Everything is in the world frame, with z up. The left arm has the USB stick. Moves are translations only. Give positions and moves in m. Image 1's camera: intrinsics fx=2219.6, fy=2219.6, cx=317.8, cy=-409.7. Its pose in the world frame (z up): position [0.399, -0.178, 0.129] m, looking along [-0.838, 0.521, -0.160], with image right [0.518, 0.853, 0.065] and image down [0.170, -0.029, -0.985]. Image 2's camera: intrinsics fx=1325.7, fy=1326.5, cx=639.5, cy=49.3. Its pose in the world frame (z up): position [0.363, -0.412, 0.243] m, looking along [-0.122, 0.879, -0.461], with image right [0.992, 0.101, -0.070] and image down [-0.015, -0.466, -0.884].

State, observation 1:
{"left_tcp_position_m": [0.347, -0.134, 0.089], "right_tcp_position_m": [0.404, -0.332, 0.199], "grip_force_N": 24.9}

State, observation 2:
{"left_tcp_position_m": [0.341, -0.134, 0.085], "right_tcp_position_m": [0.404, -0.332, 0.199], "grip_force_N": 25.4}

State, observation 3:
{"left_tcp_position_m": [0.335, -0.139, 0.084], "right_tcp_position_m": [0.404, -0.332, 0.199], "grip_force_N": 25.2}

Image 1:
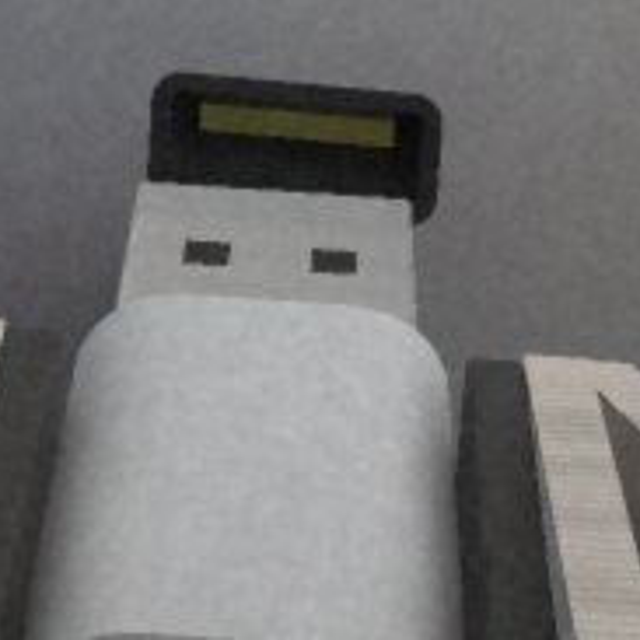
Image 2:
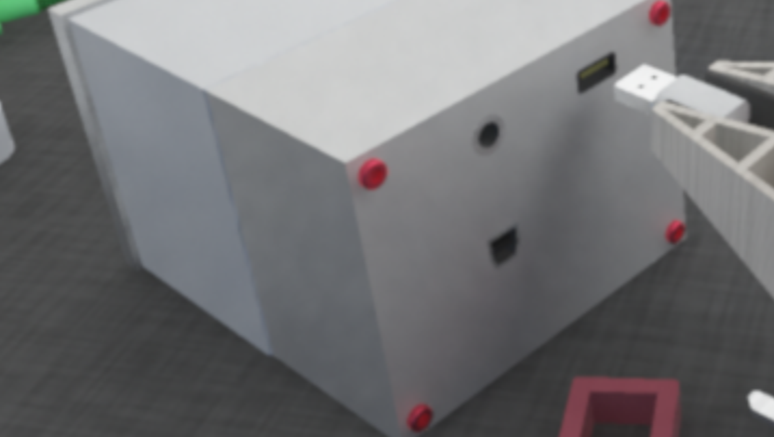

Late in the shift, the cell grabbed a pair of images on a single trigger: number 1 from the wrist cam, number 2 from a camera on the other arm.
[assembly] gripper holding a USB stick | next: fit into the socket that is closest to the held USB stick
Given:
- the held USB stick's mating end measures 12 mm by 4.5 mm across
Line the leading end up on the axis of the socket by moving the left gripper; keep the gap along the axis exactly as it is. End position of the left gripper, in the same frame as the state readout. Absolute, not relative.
[0.335, -0.139, 0.083]
